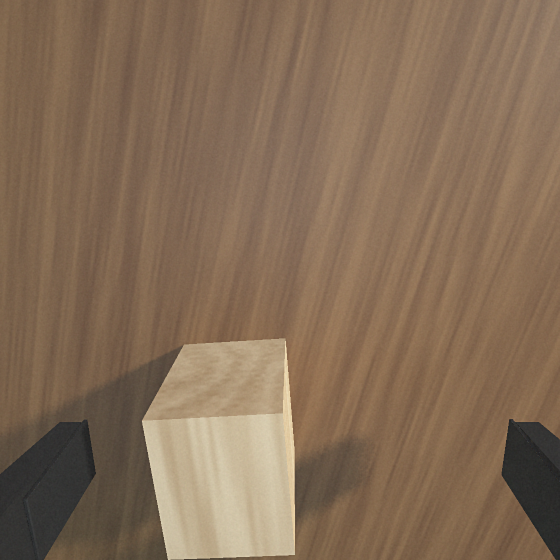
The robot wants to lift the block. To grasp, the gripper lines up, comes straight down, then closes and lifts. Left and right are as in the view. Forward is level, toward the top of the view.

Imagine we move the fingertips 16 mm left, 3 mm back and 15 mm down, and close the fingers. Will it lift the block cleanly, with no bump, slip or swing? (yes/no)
yes

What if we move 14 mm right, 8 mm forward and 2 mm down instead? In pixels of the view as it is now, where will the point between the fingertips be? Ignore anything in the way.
[357, 412]

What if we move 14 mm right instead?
[358, 448]

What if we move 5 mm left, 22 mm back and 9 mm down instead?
[276, 495]
